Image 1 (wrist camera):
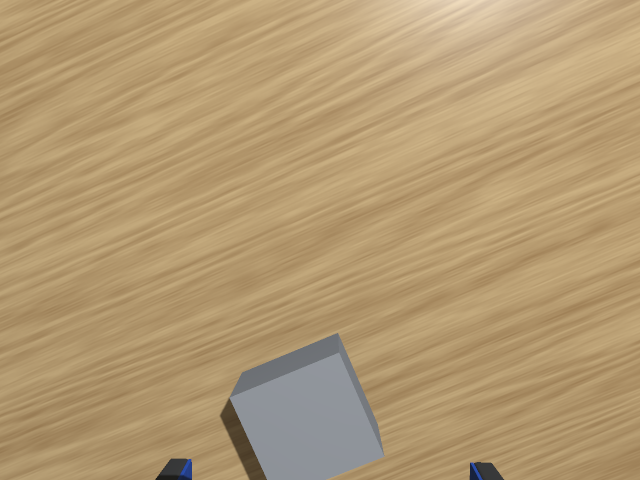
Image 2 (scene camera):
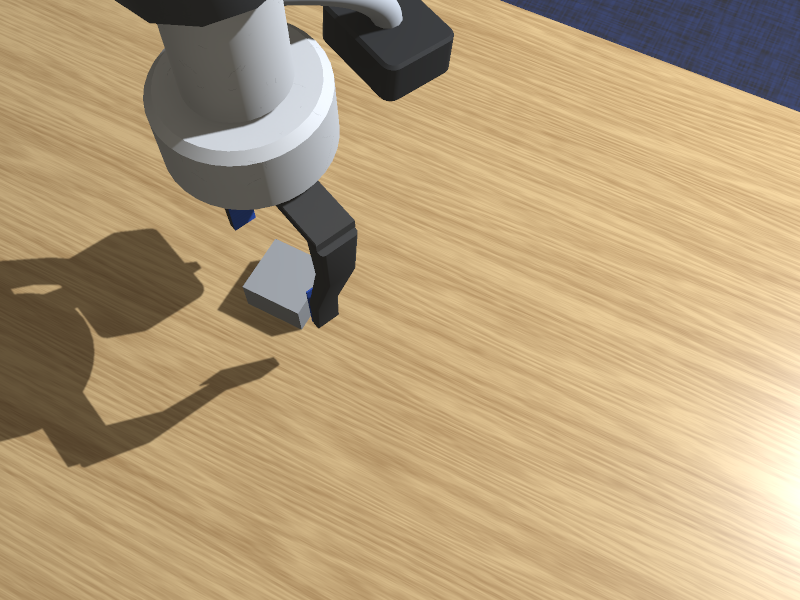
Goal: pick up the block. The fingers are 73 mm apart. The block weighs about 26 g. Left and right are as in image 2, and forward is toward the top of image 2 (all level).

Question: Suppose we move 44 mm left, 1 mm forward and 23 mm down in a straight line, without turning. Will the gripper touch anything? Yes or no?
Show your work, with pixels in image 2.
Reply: Path of the gripper's tip: (283, 267) to (212, 286)
Height above the table: 45 mm to 22 mm
Nothing is in the way.
Answer: No
